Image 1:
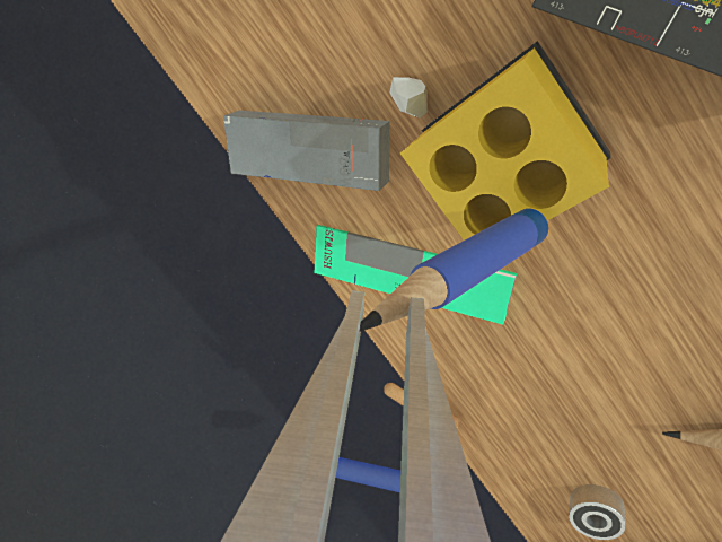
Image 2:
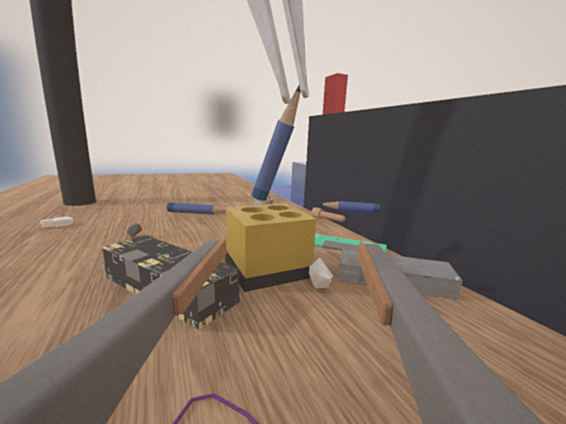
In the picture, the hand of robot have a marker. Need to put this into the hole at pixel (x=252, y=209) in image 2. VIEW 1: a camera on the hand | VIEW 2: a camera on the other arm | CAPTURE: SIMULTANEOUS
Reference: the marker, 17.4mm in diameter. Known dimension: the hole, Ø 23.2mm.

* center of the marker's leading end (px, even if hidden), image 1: (531, 226)
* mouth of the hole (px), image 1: (540, 185)
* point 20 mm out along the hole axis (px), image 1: (536, 199)
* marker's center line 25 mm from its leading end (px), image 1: (505, 241)
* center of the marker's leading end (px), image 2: (258, 197)
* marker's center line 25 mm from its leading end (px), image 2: (266, 176)
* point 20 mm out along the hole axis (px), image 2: (252, 190)
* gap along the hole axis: 9.5 mm
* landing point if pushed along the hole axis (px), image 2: (258, 206)
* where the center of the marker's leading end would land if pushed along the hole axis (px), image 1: (532, 218)

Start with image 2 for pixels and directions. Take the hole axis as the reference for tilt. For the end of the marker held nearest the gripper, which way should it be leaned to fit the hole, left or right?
left

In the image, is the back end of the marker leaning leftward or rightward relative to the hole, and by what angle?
Rightward, 18.1°

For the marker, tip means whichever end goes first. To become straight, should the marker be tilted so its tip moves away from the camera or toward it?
It should be tilted so its tip moves toward the camera.

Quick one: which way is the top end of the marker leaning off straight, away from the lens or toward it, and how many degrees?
Toward the lens, 9.9°

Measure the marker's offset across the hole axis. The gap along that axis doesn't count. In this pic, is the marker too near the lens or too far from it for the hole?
Too far

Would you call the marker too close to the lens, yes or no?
No

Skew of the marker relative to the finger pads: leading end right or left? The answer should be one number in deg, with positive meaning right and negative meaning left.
-36.0
